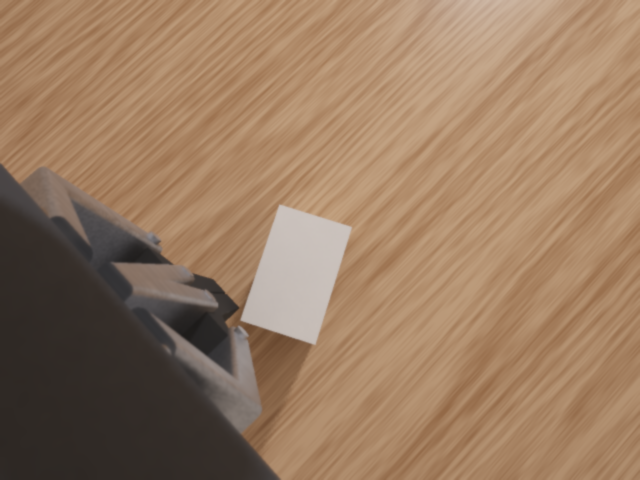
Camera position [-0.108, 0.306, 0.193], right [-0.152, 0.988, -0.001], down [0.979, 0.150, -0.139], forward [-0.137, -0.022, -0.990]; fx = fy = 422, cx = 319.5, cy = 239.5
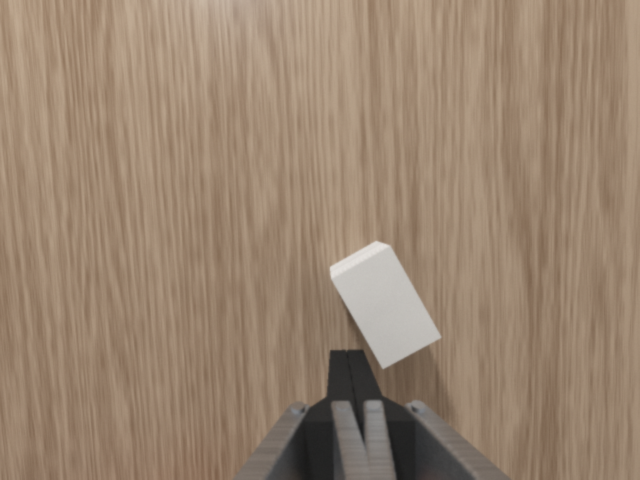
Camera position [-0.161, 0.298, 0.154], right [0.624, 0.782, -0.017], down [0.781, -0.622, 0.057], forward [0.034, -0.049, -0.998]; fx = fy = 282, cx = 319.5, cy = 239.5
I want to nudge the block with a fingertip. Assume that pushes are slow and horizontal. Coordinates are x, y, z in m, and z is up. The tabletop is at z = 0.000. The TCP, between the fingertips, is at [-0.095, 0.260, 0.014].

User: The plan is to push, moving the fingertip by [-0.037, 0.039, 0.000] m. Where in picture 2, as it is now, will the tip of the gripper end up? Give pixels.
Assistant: [361, 267]

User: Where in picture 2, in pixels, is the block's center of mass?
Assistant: [379, 298]

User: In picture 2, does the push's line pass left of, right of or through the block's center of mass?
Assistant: Left of it

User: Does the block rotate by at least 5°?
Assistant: Yes.

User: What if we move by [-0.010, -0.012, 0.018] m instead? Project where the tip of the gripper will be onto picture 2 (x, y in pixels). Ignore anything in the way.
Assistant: [315, 391]
